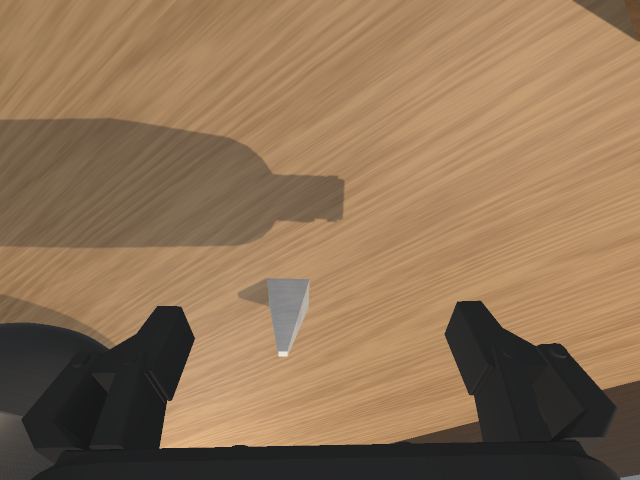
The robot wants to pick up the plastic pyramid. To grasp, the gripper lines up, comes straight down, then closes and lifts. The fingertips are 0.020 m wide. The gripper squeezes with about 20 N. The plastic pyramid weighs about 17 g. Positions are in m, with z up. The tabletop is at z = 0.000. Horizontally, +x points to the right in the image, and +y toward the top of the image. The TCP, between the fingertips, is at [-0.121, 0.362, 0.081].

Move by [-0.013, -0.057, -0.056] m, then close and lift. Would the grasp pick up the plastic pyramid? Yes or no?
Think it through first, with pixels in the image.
Open fingertips: [220, 308] and [375, 305]
Their height above the table: 0.025 m
Way in: clear.
The fingers overlap it by 0.024 m from their tips.
Width at the pads: 0.018 m
Once gripped, the pads press on it about 15° from head-on.
Weight: about 17 g
Center of mass: [287, 309], 0.006 m horizontally from the middle of where it's gripped
The pads can hold that.
Answer: Yes

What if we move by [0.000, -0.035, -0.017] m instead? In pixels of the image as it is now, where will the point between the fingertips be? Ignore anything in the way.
[319, 337]

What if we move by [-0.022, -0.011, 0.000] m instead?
[265, 337]

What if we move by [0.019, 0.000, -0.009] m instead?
[364, 302]

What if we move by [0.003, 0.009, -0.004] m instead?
[328, 298]
